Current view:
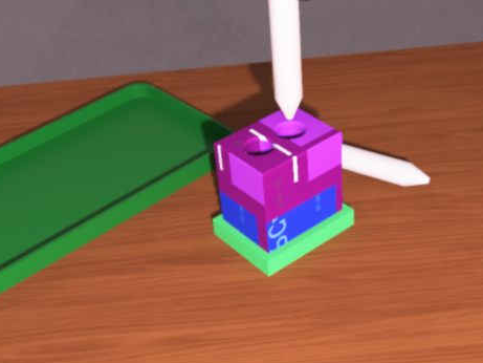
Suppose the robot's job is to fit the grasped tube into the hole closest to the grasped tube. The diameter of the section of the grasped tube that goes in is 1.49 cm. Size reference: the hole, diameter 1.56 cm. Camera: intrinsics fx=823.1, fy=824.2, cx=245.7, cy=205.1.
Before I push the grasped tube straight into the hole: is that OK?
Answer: Yes. It's lined up and straight, so guide it straight in.
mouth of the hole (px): [290, 129]
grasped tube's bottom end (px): [289, 117]
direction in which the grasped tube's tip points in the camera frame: [0.08, 0.78, 0.62]
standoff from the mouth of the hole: 7.9 mm
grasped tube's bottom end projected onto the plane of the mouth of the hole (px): [290, 129]
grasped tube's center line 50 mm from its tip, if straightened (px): [285, 33]
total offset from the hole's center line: 0.0 mm
